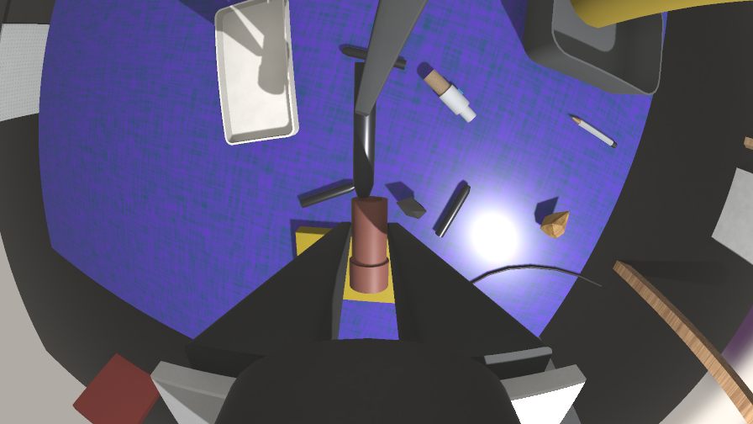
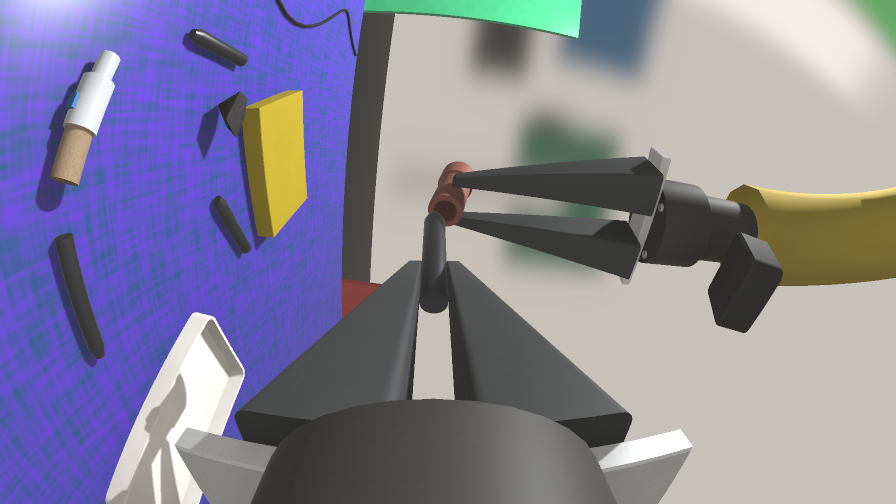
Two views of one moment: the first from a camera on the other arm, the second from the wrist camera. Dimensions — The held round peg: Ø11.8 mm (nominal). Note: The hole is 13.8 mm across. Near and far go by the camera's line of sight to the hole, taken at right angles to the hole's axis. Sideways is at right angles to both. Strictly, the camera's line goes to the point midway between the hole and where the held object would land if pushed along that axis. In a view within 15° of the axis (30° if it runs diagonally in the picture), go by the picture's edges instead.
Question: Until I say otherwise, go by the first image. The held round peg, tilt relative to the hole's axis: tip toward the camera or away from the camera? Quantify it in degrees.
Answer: 12° away
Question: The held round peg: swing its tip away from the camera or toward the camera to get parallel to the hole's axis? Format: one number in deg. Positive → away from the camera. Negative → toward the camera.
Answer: -12
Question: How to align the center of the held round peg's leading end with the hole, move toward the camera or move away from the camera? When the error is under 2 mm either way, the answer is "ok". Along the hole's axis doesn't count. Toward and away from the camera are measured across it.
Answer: Toward
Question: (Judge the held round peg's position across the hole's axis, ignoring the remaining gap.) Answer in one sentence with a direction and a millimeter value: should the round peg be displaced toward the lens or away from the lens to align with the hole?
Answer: It should be displaced 6 mm toward the lens.
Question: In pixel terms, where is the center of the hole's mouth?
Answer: (369, 199)
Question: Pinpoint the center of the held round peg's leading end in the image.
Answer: (363, 195)
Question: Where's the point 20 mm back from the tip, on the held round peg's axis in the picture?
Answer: (363, 161)
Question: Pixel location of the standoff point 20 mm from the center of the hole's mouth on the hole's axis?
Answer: (370, 162)
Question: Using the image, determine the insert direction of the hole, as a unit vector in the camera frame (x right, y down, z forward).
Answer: [-0.02, 0.97, 0.22]
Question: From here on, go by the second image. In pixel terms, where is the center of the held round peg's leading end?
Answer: (434, 216)
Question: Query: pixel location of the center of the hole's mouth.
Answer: (445, 211)
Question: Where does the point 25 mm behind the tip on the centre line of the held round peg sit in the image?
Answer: (434, 239)
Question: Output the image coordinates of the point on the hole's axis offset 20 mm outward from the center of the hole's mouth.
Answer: (438, 228)
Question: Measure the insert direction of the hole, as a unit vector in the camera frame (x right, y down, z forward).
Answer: [0.18, -0.56, 0.81]
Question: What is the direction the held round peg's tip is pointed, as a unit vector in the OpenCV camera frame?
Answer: [-0.03, -0.56, 0.83]
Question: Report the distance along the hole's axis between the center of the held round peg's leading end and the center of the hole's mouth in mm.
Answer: 1 mm
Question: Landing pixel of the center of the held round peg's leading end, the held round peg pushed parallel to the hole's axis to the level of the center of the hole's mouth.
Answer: (435, 215)
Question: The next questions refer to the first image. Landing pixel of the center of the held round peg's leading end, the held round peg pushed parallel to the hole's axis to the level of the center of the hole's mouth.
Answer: (363, 197)
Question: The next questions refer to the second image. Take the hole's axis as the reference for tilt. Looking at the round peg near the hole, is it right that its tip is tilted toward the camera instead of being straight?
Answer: No
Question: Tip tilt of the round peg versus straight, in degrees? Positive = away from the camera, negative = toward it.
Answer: +4°
